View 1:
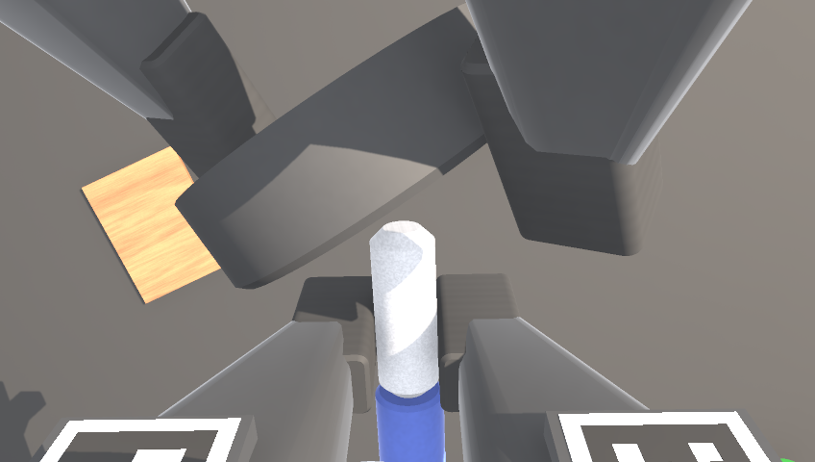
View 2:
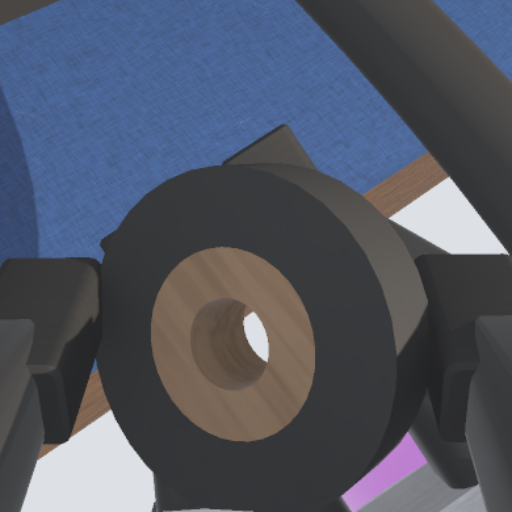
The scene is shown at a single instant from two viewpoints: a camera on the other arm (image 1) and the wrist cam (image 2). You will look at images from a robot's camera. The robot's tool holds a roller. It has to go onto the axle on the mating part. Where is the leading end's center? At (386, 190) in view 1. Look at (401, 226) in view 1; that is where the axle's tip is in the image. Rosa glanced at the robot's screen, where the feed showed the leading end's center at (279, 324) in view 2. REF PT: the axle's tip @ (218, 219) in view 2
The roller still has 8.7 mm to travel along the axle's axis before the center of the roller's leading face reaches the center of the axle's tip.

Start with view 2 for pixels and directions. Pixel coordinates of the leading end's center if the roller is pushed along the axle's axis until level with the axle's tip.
(279, 325)
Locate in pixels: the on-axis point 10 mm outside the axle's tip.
(211, 206)
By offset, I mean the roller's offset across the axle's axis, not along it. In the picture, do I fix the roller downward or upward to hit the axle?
Fix it upward in the picture.
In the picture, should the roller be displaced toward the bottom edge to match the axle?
No
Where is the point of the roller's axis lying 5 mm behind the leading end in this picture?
(254, 334)
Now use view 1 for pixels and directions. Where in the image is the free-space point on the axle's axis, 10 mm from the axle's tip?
(397, 147)
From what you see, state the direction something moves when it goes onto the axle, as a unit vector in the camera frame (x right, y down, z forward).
[0.04, 0.94, 0.33]
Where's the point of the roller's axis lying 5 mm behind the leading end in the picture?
(357, 148)
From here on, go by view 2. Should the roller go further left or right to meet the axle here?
left
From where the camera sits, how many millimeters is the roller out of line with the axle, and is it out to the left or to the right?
7.2 mm, to the right
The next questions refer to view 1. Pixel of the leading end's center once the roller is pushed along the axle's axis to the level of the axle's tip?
(390, 272)
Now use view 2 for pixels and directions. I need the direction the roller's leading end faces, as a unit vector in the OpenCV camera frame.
[0.50, -0.06, 0.86]
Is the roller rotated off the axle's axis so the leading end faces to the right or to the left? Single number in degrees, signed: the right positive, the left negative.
29.5
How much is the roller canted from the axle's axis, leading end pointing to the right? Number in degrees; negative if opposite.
29.5
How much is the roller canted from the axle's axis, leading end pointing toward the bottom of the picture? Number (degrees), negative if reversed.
-11.0
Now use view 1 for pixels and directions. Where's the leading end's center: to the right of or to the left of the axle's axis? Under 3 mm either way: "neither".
neither
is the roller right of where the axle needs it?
no
